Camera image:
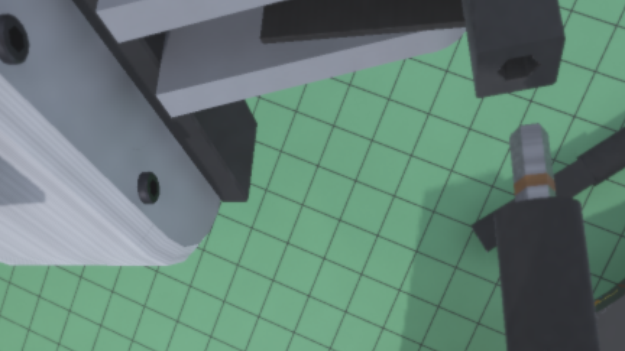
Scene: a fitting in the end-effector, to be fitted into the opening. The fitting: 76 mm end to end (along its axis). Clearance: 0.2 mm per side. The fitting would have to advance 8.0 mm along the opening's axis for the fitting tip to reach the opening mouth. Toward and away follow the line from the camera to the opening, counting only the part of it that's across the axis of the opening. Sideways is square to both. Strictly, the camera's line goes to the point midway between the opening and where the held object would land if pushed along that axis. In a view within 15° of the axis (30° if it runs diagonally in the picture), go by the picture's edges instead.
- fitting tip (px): (528, 131)
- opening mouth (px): (518, 69)
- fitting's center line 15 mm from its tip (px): (542, 260)
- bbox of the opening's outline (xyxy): [498, 56, 538, 81]
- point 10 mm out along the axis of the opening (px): (531, 147)
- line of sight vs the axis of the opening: 55°
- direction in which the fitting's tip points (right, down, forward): [-0.01, -0.97, 0.26]
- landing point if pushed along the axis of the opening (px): (517, 69)
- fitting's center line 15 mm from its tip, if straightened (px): (549, 259)
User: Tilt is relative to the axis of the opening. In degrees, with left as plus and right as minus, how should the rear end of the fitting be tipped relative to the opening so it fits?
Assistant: -3°
